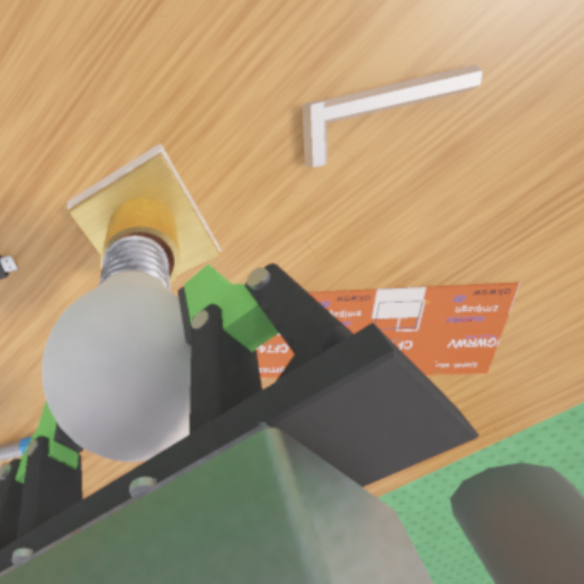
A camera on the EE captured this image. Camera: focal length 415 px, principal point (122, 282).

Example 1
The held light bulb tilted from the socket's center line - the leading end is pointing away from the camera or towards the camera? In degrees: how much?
towards, 2°
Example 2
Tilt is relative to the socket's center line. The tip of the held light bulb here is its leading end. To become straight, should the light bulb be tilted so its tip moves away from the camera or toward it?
It should be tilted so its tip moves away from the camera.
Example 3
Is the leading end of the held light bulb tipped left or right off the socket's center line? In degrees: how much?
left, 1°
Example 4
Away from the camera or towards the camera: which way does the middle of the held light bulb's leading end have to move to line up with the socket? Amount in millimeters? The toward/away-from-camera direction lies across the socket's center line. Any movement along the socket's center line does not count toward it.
away, 1 mm
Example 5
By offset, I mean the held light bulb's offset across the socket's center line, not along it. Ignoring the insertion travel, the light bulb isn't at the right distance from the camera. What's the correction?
Move it farther from the camera.
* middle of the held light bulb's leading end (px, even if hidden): (135, 263)
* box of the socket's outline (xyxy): [106, 232, 174, 291]
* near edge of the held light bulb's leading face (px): (137, 236)
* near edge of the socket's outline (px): (142, 231)
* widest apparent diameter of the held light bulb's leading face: 60 px
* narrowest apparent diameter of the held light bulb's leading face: 51 px
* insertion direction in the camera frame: [0.06, -0.53, 0.85]
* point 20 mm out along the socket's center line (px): (138, 290)
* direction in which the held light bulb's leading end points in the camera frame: [0.06, -0.56, 0.82]
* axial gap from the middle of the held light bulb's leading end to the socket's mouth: 3 mm
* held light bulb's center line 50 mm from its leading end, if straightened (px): (129, 347)
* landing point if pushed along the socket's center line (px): (135, 259)
